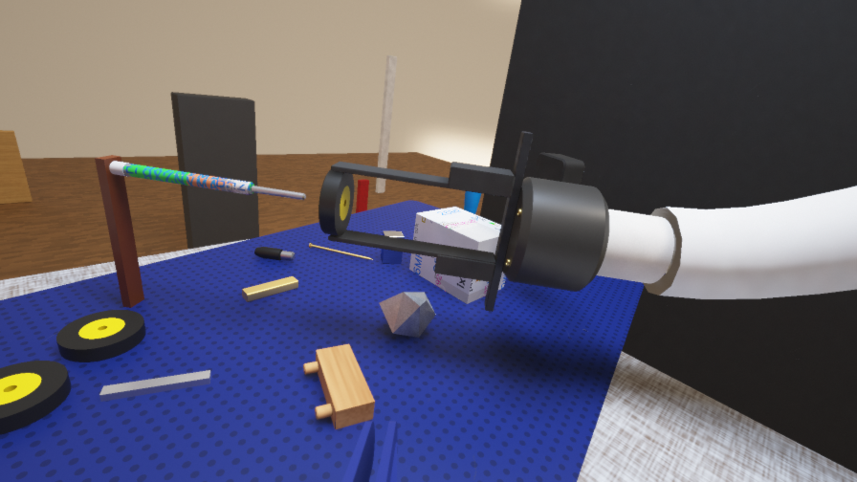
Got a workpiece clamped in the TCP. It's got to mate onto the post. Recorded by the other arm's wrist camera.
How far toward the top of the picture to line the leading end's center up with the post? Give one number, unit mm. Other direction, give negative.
0.0
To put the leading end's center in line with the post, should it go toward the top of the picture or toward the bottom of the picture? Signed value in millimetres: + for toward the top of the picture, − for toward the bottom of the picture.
0.0
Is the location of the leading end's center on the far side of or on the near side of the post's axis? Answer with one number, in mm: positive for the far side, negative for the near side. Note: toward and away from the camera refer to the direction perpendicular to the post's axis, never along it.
0.0
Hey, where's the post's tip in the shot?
(305, 197)
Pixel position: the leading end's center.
(329, 200)
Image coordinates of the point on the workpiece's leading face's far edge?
(338, 202)
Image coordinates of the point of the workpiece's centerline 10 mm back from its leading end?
(344, 203)
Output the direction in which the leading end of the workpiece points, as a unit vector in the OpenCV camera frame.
[-0.99, -0.15, 0.03]
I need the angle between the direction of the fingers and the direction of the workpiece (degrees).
0°
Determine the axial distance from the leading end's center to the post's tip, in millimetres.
17.3 mm
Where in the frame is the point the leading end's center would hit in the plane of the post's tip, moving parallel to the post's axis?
(305, 197)
